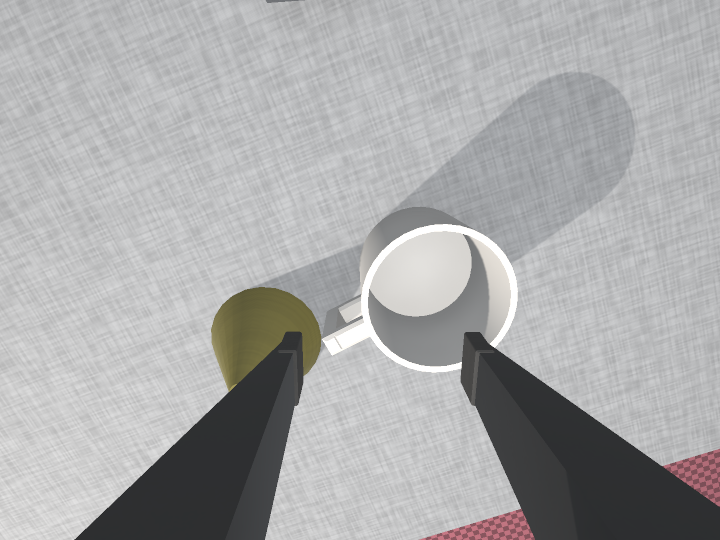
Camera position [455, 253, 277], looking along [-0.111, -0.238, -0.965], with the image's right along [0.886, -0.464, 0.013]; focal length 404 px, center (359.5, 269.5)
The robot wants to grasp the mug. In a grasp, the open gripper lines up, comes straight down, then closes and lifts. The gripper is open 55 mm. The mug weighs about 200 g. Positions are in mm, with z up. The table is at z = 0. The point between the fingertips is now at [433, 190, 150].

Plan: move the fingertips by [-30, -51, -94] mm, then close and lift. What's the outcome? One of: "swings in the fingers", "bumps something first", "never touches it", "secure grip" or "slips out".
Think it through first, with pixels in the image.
Open fingertips: [320, 373] and [411, 373]
Their height above the table: 56 mm
Way in: clear.
Between the pads: nothing. They close 6 mm to the side of it.
Answer: never touches it
